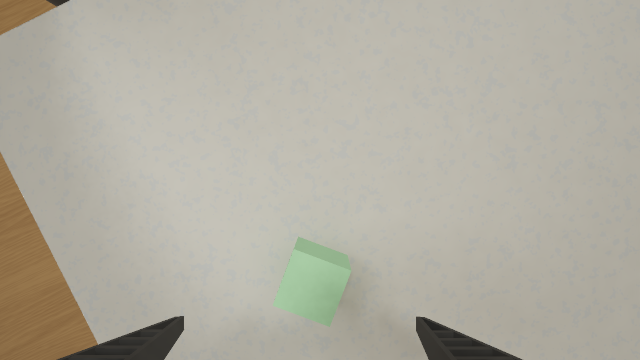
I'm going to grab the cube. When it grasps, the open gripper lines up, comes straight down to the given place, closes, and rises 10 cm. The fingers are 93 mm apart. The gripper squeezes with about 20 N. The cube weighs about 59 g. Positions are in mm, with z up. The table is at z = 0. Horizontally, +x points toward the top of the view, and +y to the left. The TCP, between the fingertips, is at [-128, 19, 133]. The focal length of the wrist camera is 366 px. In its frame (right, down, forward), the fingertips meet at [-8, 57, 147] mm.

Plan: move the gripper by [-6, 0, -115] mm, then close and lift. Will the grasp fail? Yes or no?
No
